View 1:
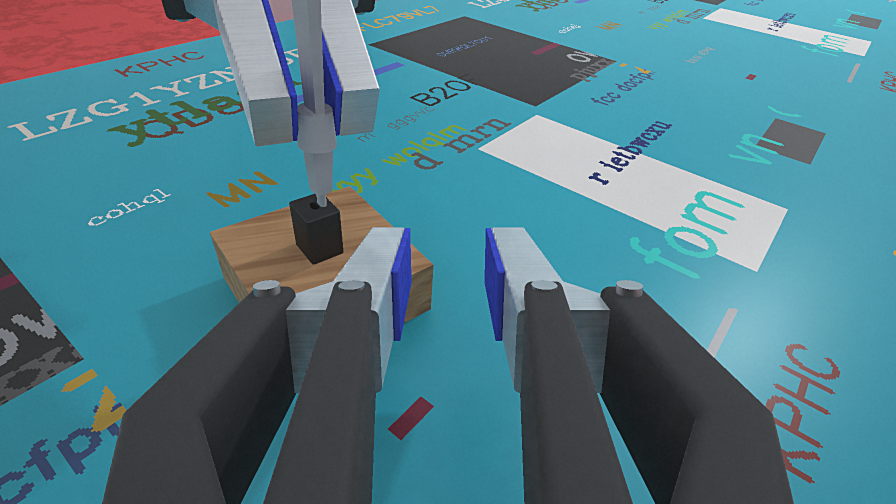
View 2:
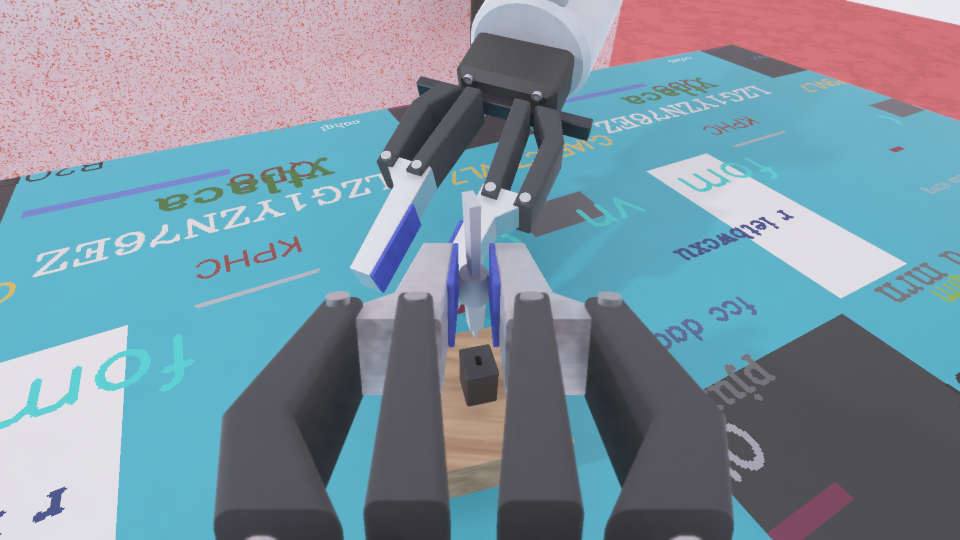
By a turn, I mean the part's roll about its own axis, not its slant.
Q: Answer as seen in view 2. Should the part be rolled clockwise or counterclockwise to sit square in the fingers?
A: Clockwise
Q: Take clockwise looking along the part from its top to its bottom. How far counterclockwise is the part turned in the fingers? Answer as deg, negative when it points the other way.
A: +16
